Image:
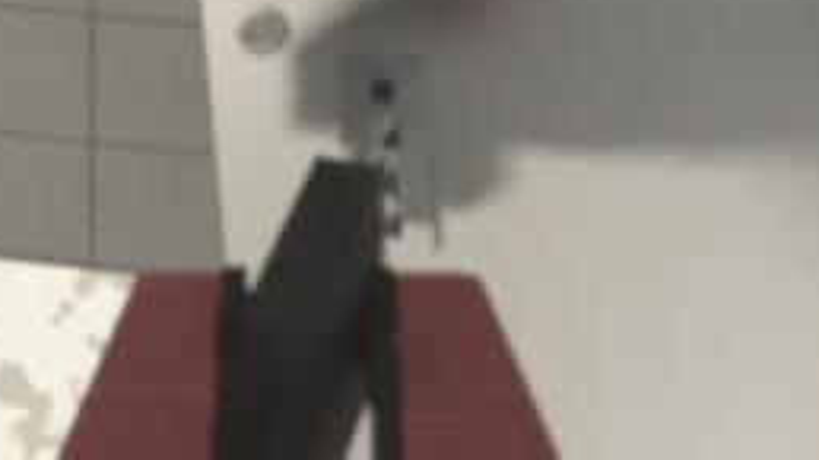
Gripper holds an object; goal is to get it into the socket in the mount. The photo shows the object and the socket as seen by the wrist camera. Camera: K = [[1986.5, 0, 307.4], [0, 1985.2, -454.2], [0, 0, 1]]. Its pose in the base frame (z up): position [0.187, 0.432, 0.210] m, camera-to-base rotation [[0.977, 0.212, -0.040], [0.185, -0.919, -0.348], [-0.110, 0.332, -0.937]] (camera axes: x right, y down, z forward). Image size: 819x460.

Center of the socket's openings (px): (385, 161)
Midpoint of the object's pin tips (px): (381, 184)
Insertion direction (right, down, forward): [0.11, -0.33, 0.94]
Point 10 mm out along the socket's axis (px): (377, 230)
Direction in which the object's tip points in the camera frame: [0.29, -0.33, 0.90]
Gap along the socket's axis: 0.5 cm
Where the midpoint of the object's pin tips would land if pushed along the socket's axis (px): (385, 150)
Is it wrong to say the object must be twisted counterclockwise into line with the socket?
No
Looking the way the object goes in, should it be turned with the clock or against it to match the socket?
Against it
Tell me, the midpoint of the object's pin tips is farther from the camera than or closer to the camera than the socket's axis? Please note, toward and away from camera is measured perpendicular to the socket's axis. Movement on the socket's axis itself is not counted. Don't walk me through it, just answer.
Closer
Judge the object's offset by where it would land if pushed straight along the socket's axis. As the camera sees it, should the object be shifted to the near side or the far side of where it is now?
the far side
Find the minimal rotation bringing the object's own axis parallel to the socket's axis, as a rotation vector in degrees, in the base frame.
[-2, 10, 0]
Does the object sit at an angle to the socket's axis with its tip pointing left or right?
Right
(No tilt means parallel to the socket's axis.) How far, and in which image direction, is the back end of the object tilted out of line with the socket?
11° to the left
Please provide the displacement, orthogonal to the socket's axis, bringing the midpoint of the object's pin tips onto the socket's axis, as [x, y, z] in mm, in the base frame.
[0.2, -1.2, 0.0]
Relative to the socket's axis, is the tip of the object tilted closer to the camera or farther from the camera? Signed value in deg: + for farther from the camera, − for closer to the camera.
-1
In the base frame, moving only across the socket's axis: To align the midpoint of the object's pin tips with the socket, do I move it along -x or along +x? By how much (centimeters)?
0.0 cm
